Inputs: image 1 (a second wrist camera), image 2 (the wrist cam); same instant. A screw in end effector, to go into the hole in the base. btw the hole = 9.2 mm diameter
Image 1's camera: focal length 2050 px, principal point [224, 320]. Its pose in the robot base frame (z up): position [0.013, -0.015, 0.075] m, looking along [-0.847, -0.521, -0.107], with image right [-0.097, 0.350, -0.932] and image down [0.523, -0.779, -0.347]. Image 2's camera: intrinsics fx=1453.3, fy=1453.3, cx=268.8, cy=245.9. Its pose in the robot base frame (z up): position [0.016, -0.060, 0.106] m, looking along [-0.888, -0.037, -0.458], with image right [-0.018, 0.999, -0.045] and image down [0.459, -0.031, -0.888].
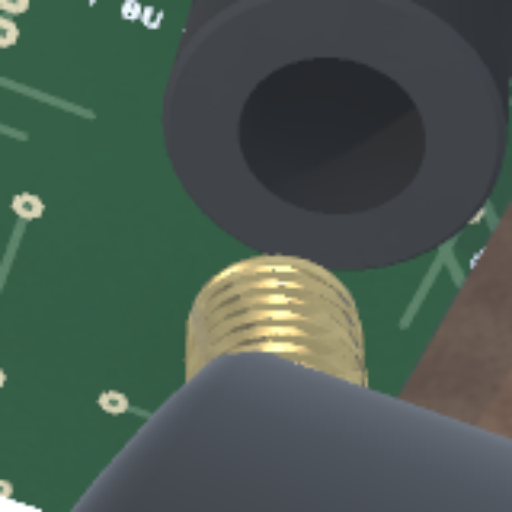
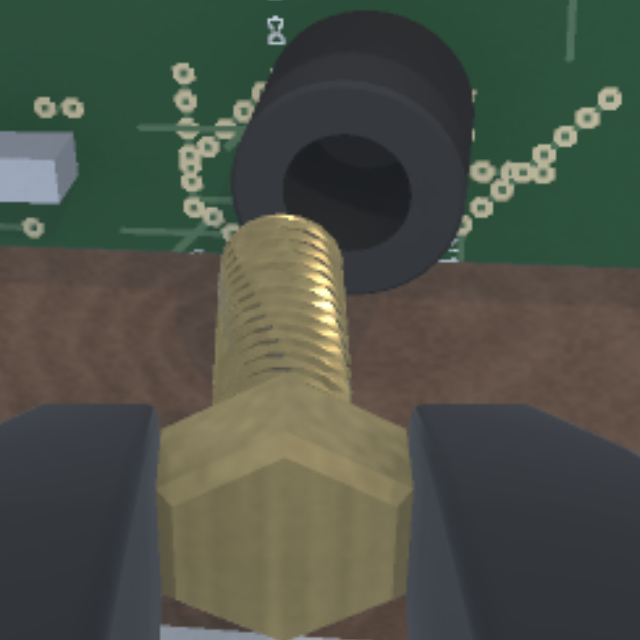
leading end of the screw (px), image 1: [273, 325]
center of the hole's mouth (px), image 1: [331, 138]
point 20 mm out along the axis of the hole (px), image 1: [280, 410]
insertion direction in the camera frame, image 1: [0.15, -0.63, 0.76]
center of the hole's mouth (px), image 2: [346, 193]
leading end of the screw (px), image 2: [280, 263]
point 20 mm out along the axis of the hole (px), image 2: [308, 339]
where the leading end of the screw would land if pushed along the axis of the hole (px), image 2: [305, 188]
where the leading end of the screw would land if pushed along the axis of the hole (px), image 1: [302, 180]

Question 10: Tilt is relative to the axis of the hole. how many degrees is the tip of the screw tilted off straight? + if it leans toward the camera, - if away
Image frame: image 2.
+3°

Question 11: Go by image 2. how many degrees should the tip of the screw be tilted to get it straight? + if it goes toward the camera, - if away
-3°

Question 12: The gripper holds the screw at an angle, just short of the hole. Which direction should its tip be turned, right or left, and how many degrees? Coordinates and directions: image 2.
Right, 10 degrees

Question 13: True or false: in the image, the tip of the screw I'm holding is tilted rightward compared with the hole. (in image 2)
False
